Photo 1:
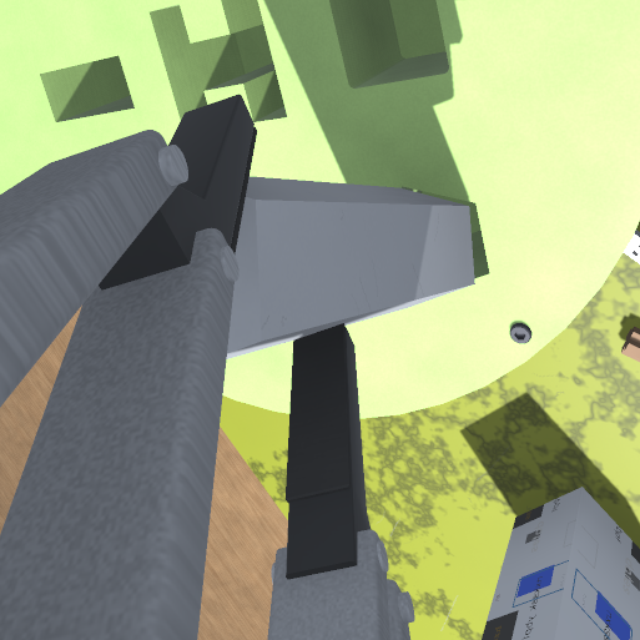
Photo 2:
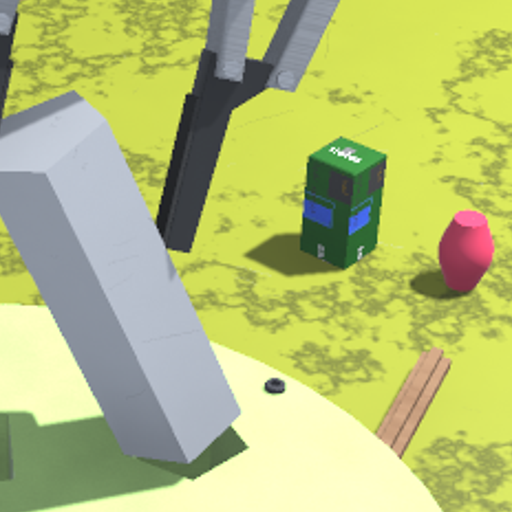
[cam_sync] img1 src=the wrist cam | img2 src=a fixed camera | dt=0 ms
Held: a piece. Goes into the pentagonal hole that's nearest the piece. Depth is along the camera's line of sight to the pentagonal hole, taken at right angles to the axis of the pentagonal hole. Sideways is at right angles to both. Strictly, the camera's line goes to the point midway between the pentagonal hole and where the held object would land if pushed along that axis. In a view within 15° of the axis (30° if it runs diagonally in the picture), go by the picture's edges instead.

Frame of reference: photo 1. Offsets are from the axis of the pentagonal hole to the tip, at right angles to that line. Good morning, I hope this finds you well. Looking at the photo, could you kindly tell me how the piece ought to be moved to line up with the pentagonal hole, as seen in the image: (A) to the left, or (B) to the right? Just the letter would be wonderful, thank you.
B

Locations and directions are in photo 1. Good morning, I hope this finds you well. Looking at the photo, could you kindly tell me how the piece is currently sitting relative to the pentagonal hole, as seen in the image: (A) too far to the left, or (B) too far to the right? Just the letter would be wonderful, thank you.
A

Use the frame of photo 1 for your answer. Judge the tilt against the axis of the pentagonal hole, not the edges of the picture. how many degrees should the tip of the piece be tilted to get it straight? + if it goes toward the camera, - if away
+16°

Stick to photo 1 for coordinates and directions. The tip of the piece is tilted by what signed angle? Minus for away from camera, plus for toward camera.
-16°

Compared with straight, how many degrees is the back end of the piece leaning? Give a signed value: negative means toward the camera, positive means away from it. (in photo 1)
-16°

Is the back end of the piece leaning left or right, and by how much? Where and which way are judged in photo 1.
Left, 16°
